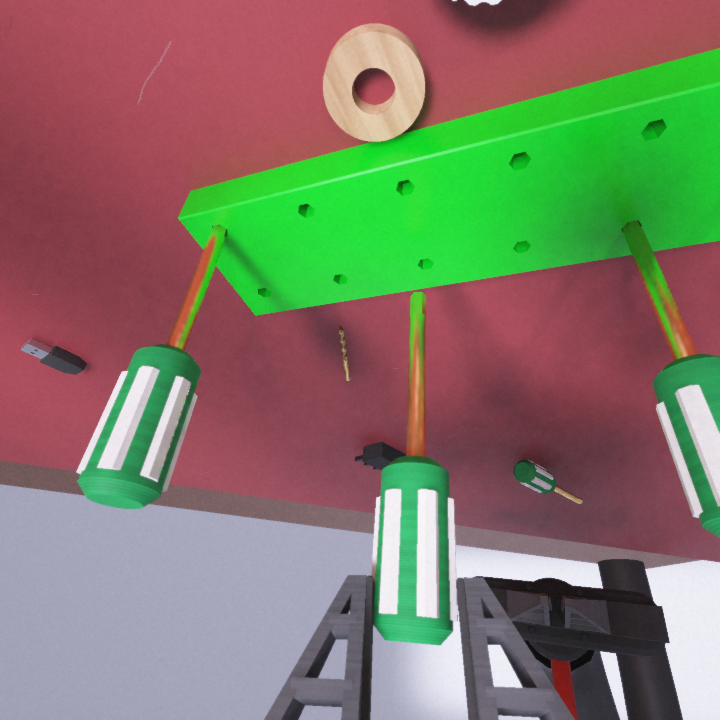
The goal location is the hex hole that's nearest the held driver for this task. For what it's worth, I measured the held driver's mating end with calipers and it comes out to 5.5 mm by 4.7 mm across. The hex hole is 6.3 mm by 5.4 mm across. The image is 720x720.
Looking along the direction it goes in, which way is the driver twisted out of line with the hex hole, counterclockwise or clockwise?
It's twisted 12° clockwise out of line.
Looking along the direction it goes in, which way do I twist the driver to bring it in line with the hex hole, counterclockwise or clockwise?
Twist it 12° counterclockwise.
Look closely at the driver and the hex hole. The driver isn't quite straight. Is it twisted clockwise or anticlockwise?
clockwise
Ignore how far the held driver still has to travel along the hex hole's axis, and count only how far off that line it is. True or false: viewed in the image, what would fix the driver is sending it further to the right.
True
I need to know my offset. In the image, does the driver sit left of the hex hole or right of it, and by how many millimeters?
Left of it, 3 mm
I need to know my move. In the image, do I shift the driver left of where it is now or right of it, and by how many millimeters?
Right of it, 3 mm
